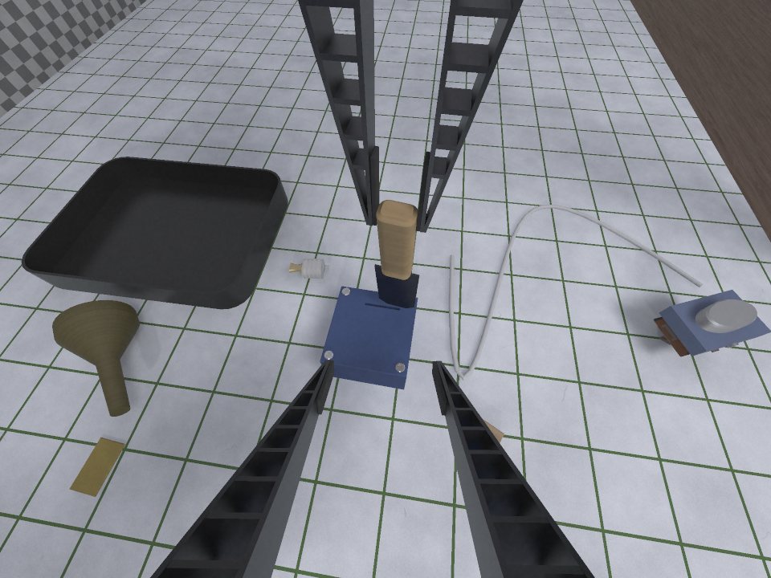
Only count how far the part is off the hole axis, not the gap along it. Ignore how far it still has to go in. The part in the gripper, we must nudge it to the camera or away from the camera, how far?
Away from the camera, 1.6 mm.
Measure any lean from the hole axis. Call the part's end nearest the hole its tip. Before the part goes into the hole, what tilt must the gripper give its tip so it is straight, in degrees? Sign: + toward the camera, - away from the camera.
+7°
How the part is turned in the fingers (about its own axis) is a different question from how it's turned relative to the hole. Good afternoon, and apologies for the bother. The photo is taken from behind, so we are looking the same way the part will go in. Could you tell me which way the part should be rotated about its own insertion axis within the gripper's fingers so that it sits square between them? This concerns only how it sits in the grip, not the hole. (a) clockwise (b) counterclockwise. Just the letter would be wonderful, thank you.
b
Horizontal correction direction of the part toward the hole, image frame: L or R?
L
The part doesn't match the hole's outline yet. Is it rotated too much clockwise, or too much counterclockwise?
It's rotated too much clockwise.
